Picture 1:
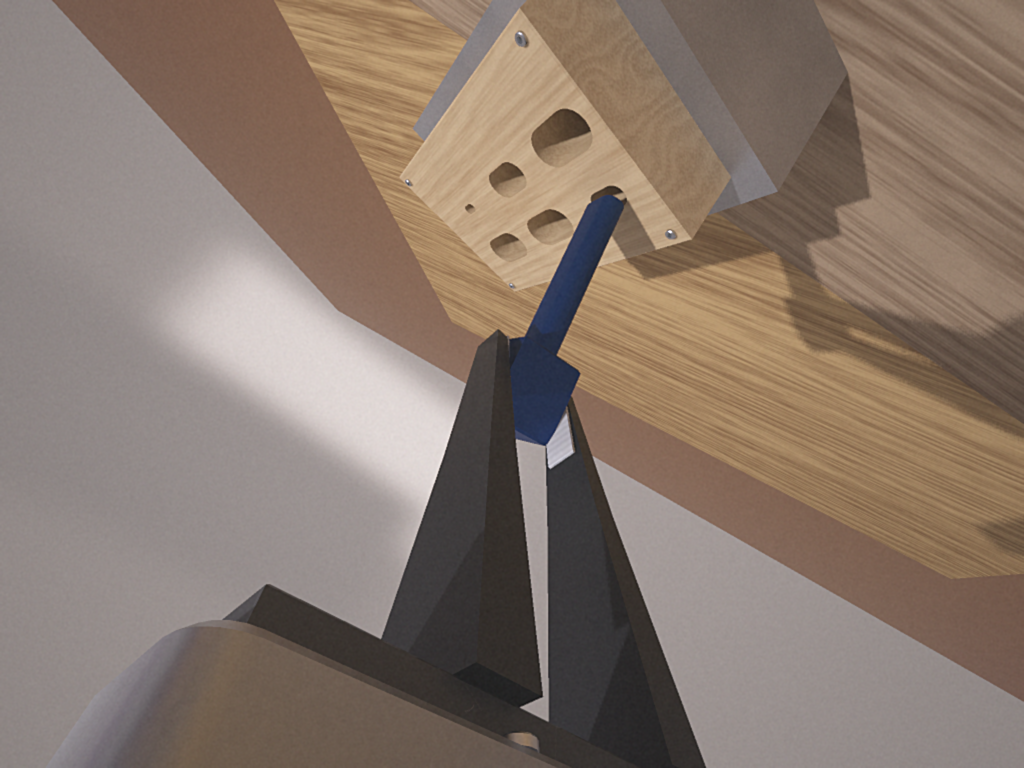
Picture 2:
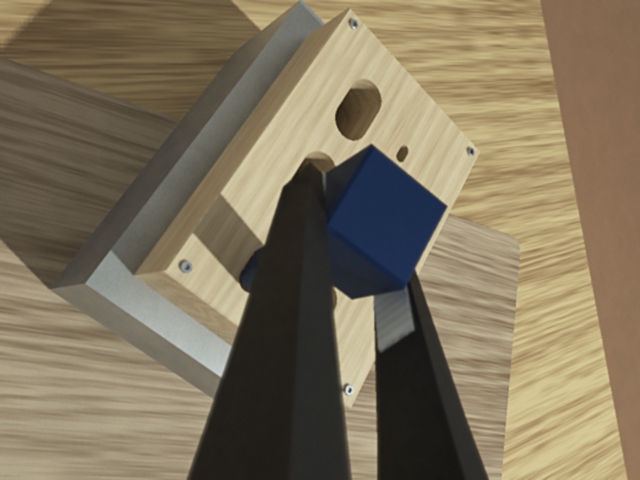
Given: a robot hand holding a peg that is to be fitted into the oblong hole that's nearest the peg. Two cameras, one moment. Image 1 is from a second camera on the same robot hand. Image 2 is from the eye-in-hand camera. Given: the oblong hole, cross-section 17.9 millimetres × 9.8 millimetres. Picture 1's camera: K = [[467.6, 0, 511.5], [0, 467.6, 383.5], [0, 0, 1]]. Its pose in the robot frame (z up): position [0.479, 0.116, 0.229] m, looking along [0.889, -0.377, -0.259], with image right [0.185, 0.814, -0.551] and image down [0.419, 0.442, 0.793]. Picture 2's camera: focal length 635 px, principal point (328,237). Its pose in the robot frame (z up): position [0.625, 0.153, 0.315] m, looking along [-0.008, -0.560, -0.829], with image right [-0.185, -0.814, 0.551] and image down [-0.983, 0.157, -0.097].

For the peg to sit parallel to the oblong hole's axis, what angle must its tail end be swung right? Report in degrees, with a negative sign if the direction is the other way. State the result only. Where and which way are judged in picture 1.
-9

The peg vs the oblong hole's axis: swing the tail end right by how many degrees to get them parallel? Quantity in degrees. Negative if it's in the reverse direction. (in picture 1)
-9

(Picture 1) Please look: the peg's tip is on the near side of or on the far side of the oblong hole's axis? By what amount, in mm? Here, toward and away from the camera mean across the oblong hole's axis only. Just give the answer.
0.3 mm to the far side

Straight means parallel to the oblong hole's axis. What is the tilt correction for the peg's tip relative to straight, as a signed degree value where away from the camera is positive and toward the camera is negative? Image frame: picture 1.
+2°

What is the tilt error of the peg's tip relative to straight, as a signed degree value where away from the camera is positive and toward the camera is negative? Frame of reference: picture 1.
-2°

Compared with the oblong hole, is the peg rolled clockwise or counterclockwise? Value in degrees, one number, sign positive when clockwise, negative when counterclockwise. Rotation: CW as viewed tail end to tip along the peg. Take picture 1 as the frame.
0
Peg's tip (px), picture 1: (604,207)
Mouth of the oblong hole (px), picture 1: (608,199)
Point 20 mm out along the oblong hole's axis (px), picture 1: (581,236)
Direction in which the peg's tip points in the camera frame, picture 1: [0.42, -0.88, 0.21]
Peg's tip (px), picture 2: (259,268)
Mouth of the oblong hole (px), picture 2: (256,270)
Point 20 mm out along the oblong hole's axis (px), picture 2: (283,267)
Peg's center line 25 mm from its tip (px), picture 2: (284,258)
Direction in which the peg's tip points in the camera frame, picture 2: [-0.42, 0.18, 0.89]
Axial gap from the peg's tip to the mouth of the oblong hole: 3.5 mm
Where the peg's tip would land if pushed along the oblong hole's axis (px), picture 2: (255,269)
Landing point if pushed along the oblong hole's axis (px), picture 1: (609,201)
